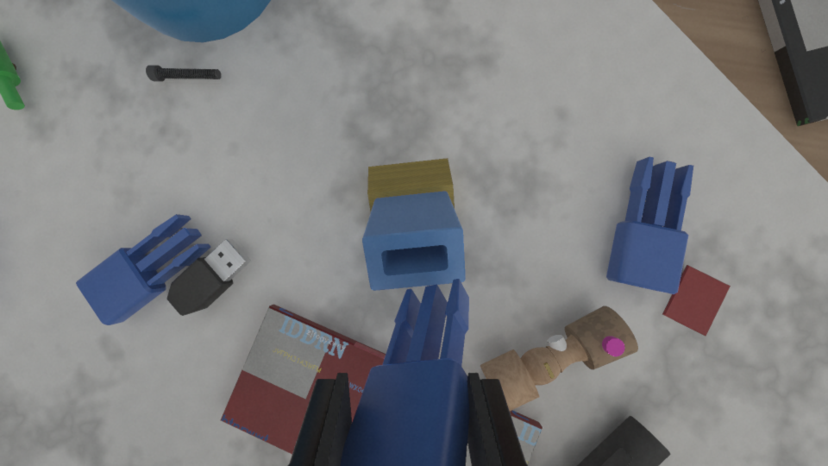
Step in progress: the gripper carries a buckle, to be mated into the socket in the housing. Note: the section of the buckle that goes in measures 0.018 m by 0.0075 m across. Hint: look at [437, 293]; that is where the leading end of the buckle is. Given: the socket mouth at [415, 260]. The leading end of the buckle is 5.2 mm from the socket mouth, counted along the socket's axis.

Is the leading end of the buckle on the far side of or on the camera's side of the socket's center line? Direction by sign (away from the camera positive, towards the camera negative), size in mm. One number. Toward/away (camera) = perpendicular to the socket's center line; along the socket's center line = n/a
8.3
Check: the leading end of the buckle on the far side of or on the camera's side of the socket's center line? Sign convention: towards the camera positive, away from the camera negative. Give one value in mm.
-8.3
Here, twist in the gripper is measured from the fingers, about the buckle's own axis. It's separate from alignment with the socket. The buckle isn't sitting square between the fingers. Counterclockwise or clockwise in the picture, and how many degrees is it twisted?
Counterclockwise, 28°
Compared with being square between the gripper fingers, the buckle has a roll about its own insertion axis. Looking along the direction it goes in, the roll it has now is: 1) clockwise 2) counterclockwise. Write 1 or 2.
2
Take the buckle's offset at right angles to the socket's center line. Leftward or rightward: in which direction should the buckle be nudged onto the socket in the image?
Leftward
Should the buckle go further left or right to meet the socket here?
left
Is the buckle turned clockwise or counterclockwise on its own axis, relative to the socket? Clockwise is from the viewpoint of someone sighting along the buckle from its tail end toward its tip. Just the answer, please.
counterclockwise
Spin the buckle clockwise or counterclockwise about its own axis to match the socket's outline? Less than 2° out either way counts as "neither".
clockwise
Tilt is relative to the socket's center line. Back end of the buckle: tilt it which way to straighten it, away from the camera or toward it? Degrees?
Toward the camera, 12°
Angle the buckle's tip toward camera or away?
away
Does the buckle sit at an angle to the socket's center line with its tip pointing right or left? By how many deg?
right, 14°
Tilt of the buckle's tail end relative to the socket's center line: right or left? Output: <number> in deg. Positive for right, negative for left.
-14
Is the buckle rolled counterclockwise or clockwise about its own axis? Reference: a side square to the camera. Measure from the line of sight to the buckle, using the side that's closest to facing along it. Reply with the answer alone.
counterclockwise
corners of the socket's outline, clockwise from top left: [380, 251], [446, 244], [448, 270], [384, 276]
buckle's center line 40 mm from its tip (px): [403, 449]
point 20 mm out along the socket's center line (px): [416, 300]
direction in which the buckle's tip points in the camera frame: [0.22, -0.57, 0.79]
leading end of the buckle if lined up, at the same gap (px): [415, 269]
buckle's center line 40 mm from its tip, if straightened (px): [456, 424]
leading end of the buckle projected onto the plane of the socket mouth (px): [435, 284]
